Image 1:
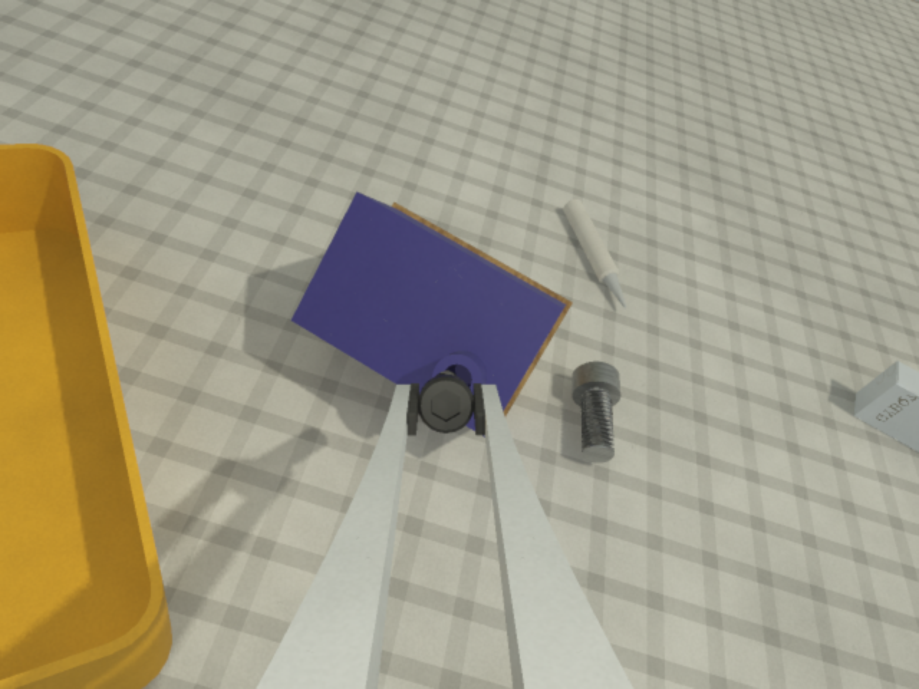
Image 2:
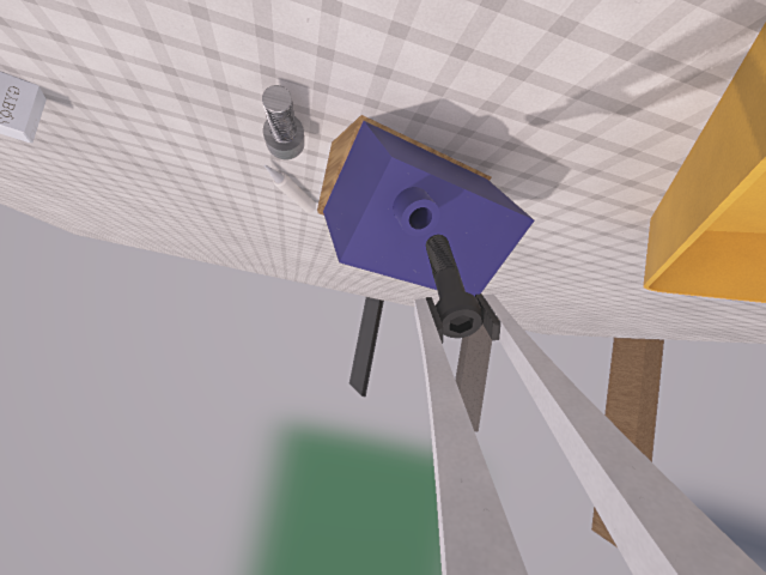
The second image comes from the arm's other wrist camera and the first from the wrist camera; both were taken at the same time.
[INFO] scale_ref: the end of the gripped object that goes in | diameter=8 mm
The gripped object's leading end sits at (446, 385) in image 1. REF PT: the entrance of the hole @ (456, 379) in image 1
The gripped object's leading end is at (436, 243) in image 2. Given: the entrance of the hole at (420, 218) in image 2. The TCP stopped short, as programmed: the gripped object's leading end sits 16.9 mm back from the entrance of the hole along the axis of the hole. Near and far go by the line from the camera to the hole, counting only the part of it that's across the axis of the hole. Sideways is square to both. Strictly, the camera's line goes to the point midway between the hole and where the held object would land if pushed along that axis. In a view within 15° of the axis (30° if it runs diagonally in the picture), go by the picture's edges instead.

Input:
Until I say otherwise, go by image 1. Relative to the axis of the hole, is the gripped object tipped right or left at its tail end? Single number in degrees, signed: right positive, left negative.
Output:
11.0
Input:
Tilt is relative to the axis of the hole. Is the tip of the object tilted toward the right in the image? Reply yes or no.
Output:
no
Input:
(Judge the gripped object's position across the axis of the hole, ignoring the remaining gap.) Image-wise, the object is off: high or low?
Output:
High
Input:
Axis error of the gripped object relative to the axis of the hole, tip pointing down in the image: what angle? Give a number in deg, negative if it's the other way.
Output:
1.7
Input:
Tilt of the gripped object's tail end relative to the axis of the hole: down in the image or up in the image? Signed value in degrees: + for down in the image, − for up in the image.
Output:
-1.7
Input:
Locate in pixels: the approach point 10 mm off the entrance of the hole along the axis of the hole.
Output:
(450, 384)
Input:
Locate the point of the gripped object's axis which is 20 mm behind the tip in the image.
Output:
(446, 394)
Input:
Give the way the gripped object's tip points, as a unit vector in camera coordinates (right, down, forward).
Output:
[0.00, -0.06, 1.00]
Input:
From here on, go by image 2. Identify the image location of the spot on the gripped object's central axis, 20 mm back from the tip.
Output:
(448, 281)
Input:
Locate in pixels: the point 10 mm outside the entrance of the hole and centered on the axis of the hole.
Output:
(429, 231)
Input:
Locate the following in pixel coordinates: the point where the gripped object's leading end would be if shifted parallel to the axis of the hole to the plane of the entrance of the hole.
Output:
(420, 220)
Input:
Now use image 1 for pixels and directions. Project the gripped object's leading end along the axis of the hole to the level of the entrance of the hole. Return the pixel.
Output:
(457, 377)
